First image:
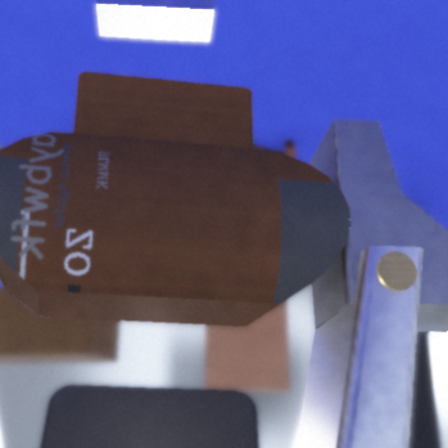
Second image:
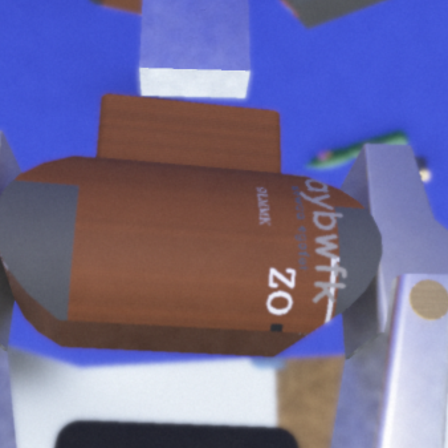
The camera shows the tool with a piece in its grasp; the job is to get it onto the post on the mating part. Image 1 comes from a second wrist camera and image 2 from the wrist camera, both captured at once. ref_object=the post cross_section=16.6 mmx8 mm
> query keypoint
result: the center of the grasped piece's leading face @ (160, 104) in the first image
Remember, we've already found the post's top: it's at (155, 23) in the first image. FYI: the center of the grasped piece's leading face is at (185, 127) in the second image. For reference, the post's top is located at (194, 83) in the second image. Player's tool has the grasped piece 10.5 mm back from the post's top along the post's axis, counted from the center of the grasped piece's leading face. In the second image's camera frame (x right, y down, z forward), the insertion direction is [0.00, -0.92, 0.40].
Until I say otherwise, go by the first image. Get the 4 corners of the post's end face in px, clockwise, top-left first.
(95, 3), (214, 9), (209, 41), (99, 36)

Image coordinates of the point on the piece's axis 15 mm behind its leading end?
(156, 201)

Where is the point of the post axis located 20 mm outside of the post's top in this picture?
(147, 148)

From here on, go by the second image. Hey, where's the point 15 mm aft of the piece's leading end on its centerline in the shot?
(181, 227)

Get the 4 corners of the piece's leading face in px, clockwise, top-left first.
(101, 91), (282, 109), (255, 158), (98, 144)

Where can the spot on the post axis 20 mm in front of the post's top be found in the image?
(192, 204)

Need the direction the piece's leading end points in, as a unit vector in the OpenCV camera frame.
[0.02, -0.92, 0.40]

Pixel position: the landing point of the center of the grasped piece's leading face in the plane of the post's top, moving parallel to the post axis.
(186, 64)

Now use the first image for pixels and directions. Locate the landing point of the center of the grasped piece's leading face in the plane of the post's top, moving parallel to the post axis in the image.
(163, 43)

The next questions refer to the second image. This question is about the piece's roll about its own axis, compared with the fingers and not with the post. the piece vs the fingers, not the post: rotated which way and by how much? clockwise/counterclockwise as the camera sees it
clockwise, 7°

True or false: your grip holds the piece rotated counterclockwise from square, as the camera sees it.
False

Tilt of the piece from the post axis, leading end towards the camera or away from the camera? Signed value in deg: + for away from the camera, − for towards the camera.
0

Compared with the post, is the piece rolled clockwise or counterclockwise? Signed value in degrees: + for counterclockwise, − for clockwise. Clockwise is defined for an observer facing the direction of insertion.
-7

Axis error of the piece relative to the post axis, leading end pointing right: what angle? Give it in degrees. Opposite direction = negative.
1

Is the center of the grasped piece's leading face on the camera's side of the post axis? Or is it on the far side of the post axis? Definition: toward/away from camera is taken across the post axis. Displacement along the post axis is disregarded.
Camera's side

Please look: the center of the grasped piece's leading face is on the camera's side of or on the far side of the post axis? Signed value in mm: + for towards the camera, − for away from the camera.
5

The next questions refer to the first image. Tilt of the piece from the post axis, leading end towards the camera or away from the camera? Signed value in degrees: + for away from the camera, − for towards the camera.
0
